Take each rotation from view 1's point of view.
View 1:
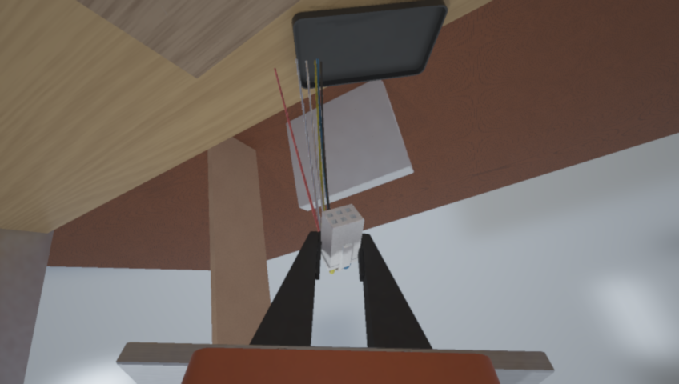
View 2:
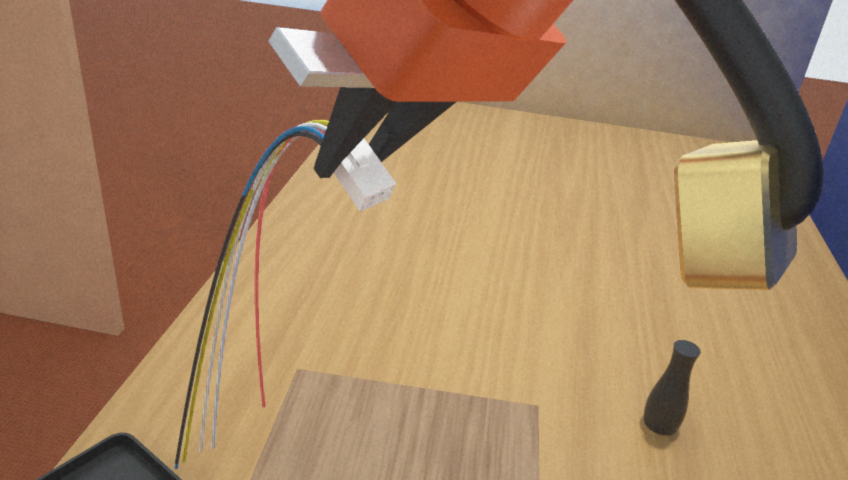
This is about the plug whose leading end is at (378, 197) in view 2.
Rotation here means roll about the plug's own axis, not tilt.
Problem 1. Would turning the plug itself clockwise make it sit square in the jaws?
yes
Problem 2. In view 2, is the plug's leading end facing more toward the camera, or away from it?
toward
